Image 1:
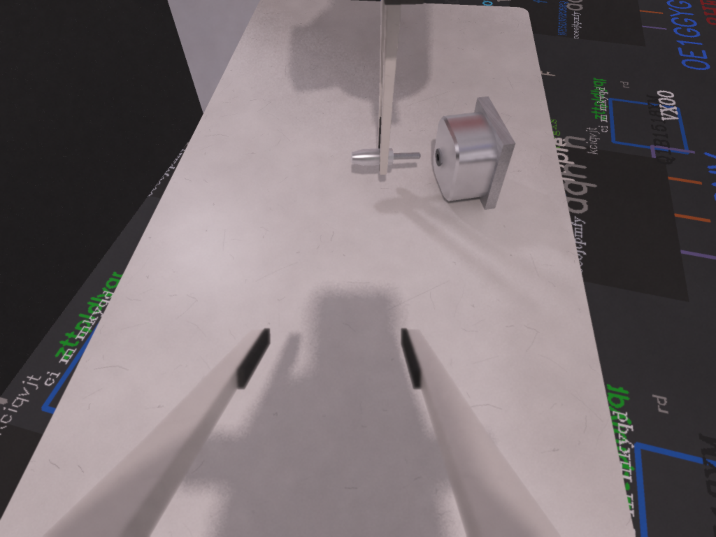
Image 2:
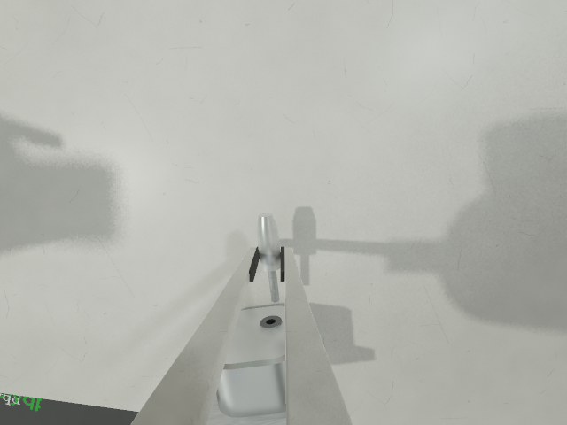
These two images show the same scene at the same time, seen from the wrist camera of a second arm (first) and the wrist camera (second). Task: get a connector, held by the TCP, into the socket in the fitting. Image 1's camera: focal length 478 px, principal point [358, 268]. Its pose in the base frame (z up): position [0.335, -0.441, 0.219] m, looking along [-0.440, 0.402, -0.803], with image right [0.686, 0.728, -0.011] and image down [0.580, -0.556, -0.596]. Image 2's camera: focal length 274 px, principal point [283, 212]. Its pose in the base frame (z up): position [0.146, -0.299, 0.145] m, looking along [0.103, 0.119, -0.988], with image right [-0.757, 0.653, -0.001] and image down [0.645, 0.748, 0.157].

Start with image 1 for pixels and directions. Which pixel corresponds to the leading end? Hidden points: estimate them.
[419, 155]

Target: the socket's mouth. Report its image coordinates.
[437, 157]

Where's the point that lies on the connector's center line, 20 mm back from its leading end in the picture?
[388, 156]

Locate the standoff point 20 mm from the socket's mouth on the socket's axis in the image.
[406, 161]

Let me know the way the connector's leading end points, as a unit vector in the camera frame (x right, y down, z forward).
[0.99, -0.06, 0.15]

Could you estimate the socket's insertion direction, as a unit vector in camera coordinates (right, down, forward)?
[0.99, -0.14, 0.09]

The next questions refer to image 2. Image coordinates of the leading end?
[275, 300]

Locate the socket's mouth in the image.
[270, 321]

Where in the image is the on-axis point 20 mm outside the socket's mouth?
[265, 283]

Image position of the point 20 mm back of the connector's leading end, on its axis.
[271, 262]

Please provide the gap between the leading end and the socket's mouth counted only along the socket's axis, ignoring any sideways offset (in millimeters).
10.5 mm

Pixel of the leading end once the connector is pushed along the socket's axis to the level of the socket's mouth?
[278, 320]

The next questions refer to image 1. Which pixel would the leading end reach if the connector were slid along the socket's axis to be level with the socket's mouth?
[436, 153]

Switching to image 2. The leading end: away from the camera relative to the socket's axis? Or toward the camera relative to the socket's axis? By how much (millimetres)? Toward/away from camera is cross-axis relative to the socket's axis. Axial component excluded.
toward, 0.4 mm

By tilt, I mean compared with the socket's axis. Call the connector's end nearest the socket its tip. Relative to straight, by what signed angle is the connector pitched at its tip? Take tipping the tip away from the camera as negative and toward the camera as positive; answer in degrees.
-6°

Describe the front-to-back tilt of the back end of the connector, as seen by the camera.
Leaning toward the camera
